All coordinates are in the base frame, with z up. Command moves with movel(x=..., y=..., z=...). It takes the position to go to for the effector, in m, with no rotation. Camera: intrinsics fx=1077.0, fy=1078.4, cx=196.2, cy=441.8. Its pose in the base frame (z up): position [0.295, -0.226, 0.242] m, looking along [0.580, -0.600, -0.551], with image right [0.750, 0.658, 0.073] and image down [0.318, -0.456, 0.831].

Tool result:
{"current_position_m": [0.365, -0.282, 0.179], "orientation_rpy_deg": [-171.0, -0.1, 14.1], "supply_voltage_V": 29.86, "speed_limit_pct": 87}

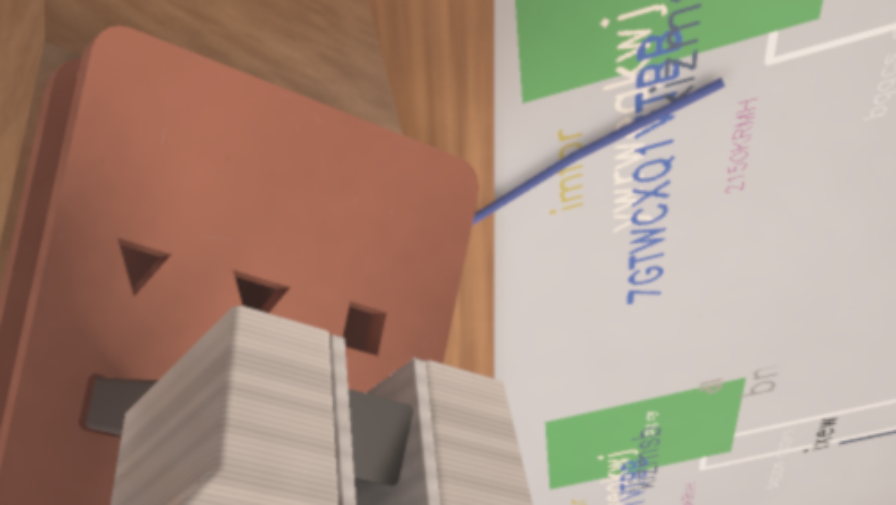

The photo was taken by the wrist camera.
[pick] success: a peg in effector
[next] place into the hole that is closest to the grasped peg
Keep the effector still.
movel(x=0.365, y=-0.282, z=0.179)
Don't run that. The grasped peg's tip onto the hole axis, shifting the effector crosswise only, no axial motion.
movel(x=0.365, y=-0.282, z=0.179)
